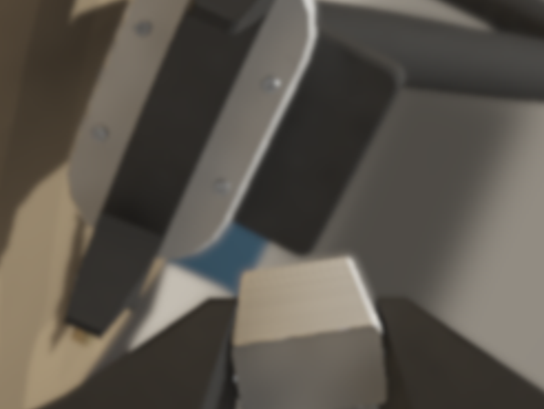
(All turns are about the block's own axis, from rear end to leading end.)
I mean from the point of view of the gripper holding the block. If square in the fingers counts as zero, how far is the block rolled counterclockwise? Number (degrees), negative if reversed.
8
